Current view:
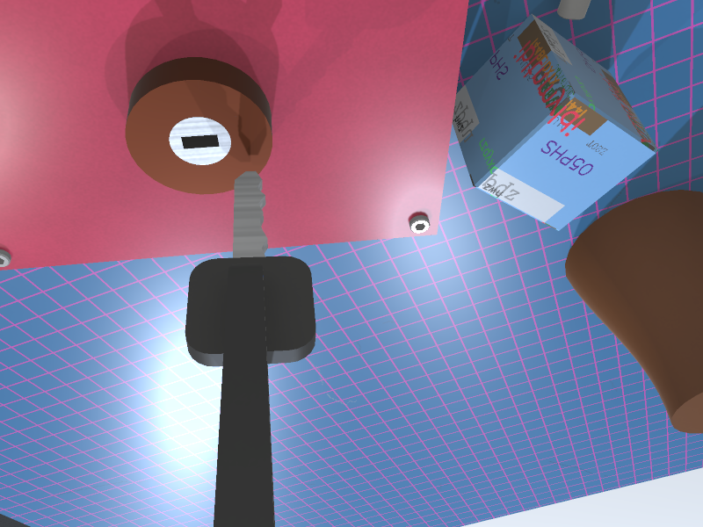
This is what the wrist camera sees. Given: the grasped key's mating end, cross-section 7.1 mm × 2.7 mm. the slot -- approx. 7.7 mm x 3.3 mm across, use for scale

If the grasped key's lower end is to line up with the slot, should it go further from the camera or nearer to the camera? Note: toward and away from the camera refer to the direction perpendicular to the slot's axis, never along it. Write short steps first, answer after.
Tip at (251, 175), slot at (200, 141)
Gap along the axis ≈ 2.7 mm
Pushed straight in, it lands at (250, 167)
Its miss has a component of 24.0 px further from the camera
Scale that way ≈ 3.5 px/mm
Offset = 24.0 / 3.5 = 6.9 mm
=> nearer
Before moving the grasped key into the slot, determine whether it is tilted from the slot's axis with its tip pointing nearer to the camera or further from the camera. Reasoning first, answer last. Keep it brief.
If it were straight, the grasped key would be seen about 41° from end-on
It's seen about 39° from end-on
Its back end leans 41 - 39 = 2° nearer to the camera, so its tip points further from the camera
=> further
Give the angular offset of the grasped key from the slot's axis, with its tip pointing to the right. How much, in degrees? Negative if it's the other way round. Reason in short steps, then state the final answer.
Tip at (251, 175)
20 mm back along its center line: (251, 237)
If it were straight, that would be at (252, 240)
The difference has a component of 1.4 px to the left
At about 4.92 px/mm, that's 1.4 / 4.92 = 0.3 mm
Its back end leans asin(0.3 / 20) = 1° that way, so its tip points to the right
=> 1
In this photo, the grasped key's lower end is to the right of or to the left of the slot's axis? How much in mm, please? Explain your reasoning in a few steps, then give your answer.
Tip at (251, 175), slot at (200, 141)
Gap along the axis ≈ 2.7 mm
Pushed straight in, it lands at (250, 167)
Its miss has a component of 50.9 px to the right
Scale that way ≈ 4.58 px/mm
Offset = 50.9 / 4.58 = 11.1 mm
=> 11.1 mm right
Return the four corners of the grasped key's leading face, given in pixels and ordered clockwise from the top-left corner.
(245, 171), (255, 171), (256, 180), (246, 180)
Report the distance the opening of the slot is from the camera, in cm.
15.5 cm
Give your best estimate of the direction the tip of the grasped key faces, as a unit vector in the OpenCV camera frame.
[-0.10, -0.72, 0.68]
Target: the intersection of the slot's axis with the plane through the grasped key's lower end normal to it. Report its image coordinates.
(199, 149)
